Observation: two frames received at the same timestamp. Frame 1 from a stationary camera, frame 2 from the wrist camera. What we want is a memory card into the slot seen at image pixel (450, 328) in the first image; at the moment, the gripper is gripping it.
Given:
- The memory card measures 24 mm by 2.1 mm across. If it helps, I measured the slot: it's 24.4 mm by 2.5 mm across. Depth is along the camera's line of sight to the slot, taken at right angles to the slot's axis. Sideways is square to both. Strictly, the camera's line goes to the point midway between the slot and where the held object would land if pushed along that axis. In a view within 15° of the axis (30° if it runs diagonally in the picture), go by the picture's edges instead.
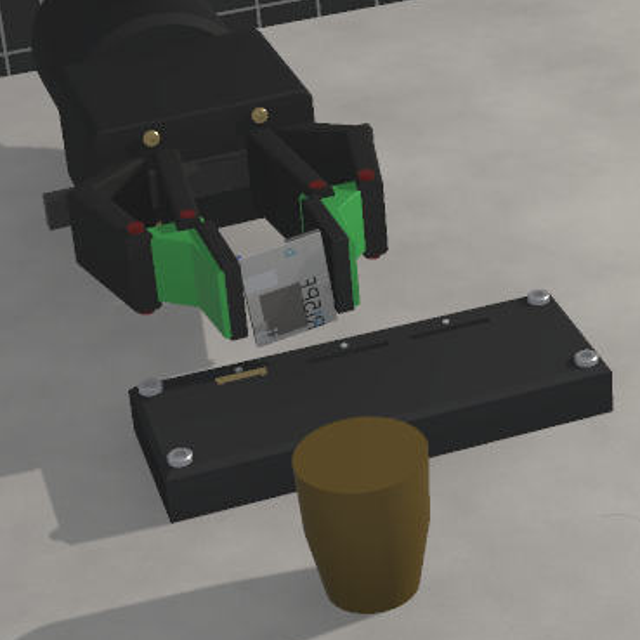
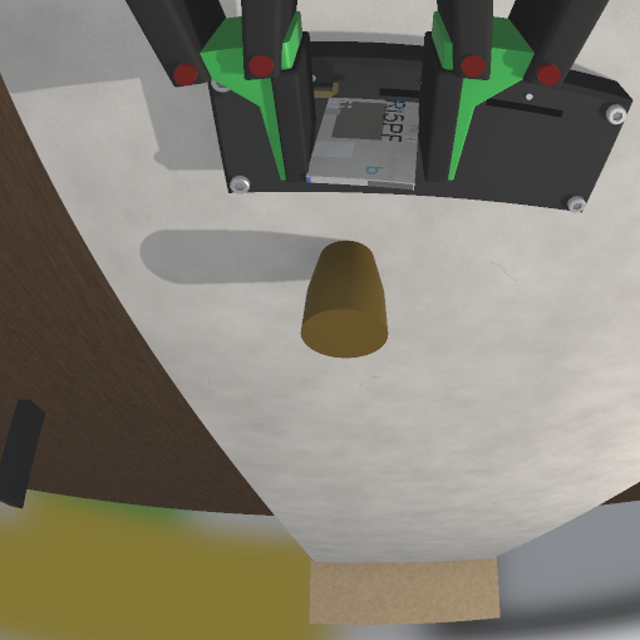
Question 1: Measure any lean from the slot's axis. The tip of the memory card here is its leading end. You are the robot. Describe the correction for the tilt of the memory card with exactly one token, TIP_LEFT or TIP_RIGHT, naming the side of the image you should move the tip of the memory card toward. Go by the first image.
TIP_LEFT
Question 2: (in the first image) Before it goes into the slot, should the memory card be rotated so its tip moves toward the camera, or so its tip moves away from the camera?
It should be rotated so its tip moves toward the camera.
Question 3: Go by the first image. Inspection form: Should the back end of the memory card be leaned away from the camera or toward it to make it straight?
The back end should be leaned 9° away from the camera.
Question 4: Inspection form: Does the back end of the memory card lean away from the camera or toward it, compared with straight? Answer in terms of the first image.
The back end leans 9° toward the camera.
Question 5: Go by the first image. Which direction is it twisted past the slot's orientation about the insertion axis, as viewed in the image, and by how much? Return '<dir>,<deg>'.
counterclockwise,3
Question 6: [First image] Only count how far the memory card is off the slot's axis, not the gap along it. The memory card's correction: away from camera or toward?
Away from the camera.
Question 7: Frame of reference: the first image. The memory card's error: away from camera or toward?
Toward the camera.
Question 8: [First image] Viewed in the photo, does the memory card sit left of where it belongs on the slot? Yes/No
Yes
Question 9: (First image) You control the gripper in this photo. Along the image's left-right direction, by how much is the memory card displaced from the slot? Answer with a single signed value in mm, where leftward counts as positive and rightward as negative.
+43.9 mm
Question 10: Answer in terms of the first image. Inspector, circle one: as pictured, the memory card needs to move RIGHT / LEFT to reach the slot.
Right
